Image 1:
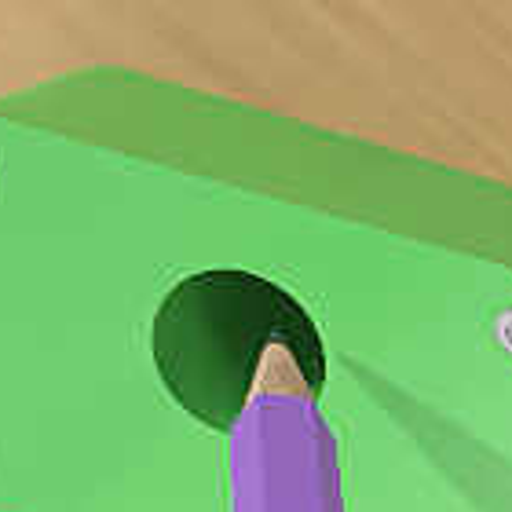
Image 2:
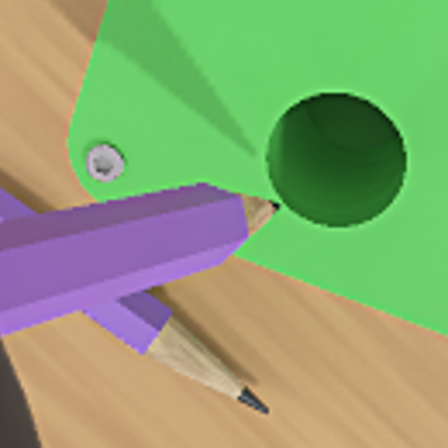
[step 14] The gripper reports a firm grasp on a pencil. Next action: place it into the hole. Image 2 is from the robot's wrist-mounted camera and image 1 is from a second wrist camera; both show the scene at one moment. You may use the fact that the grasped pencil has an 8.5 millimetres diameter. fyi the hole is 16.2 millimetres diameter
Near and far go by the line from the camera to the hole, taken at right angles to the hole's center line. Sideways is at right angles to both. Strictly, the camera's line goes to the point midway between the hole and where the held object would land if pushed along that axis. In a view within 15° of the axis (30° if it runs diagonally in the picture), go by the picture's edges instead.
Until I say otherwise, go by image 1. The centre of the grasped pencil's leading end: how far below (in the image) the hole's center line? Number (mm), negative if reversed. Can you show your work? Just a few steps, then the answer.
Leading end at [275, 332], hole at [239, 355]
Gap along the axis ≈ 6.7 mm
Pushed straight in, it lands at [291, 315]
Its miss has a component of 39.7 px toward the top of the picture
Scale that way ≈ 10.71 px/mm
Offset = 39.7 / 10.71 = 3.7 mm
Answer: -3.7
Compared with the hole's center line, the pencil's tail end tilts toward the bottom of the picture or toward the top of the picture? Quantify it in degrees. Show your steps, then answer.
Leading end at [275, 332]
30 mm back along its center line: [288, 497]
If it were straight, that would be at [185, 427]
The difference has a component of 78.7 px toward the bottom of the picture
At about 12.57 px/mm, that's 78.7 / 12.57 = 6.3 mm
Its tail end leans asin(6.3 / 30) = 12° that way, so its leading end points toward the top of the picture
Answer: Down, 12°
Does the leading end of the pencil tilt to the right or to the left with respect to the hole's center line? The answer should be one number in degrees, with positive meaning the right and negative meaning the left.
-12
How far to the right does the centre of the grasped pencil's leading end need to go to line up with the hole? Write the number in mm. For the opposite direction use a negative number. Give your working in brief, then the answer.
Leading end at [275, 332], hole at [239, 355]
Gap along the axis ≈ 6.7 mm
Pushed straight in, it lands at [291, 315]
Its miss has a component of 59.9 px to the right
Scale that way ≈ 10.57 px/mm
Offset = 59.9 / 10.57 = 5.7 mm
Answer: -5.7
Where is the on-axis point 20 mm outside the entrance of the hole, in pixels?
[181, 414]
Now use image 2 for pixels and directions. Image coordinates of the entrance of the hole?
[335, 160]
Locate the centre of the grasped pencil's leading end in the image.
[277, 206]
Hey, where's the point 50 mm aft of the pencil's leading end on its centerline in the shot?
[75, 258]
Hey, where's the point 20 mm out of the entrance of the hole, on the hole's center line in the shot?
[315, 216]
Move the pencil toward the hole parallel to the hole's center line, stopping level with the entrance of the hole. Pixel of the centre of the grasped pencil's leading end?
[285, 187]
